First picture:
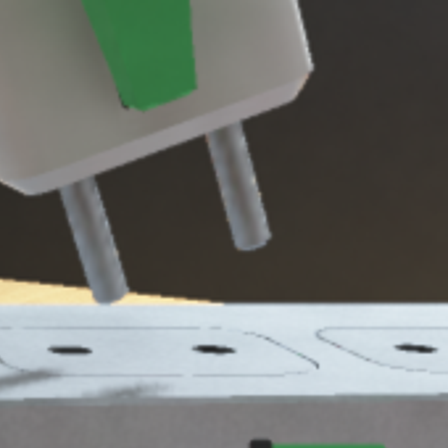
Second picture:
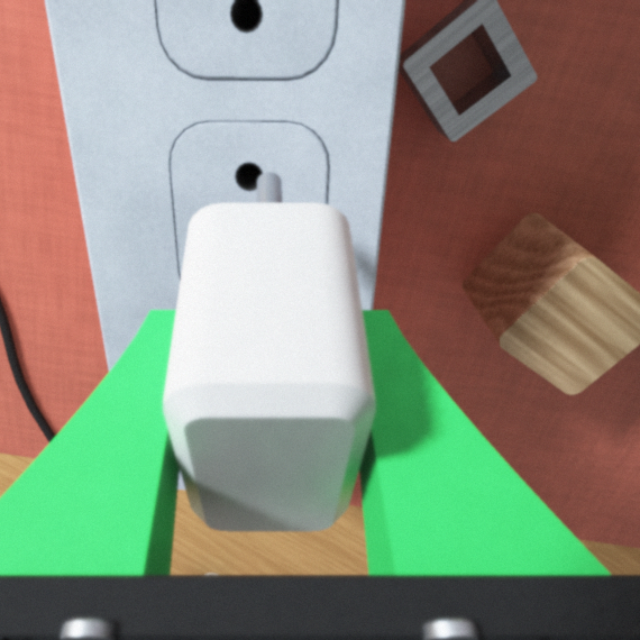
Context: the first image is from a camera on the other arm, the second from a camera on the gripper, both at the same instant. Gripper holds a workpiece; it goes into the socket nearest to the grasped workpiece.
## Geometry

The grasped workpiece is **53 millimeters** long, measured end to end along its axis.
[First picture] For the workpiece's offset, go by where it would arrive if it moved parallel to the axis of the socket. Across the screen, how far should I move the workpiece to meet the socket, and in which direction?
4.5 mm to the left
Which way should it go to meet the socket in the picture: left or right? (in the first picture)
Left
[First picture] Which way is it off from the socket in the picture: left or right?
Right
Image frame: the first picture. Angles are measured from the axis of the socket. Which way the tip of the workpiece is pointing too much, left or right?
It points too much to the right.
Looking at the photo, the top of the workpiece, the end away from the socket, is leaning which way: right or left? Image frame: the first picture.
left
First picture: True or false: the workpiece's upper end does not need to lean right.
false
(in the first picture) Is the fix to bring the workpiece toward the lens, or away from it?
Away from the lens, 3.2 mm.
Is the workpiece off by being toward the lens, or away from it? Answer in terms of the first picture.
Toward the lens, 3.2 mm.
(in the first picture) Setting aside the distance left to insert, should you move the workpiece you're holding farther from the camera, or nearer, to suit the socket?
Farther
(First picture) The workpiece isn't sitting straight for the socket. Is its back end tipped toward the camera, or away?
Toward
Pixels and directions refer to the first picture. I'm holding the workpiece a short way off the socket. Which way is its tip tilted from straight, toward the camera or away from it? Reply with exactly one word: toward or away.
away
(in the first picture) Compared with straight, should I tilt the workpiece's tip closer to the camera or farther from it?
Closer to the camera.
